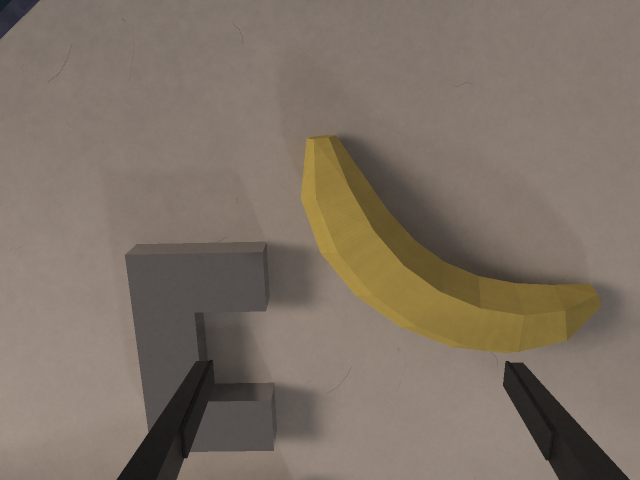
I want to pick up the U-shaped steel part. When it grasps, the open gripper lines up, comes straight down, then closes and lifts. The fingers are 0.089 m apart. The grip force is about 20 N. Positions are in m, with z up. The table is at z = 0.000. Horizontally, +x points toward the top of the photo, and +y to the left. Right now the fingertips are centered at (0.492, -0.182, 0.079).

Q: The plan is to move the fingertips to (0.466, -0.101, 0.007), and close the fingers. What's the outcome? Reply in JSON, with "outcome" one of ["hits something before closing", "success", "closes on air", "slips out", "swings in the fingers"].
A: {"outcome": "success"}

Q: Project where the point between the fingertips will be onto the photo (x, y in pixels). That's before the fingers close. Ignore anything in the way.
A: (166, 339)

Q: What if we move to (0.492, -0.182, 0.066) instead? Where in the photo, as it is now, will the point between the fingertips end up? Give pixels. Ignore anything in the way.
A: (356, 352)

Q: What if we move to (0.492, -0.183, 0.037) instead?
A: (354, 316)

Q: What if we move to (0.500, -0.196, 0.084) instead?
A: (407, 358)

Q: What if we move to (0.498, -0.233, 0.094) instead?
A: (546, 381)

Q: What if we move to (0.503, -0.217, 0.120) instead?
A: (523, 426)

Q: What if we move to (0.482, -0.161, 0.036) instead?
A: (297, 338)

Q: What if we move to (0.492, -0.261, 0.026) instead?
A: (550, 305)

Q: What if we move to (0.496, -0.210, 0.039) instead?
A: (427, 308)
